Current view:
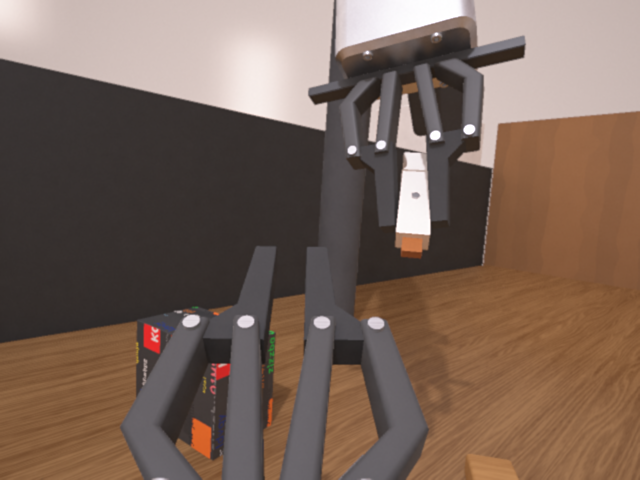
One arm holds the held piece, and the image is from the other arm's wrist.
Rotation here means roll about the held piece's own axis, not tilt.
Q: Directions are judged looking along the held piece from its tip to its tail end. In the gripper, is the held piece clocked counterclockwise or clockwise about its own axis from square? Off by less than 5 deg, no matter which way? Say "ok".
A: clockwise
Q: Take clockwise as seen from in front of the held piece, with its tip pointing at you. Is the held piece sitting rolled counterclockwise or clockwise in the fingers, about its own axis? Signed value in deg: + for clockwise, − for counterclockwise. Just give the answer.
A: 13.6
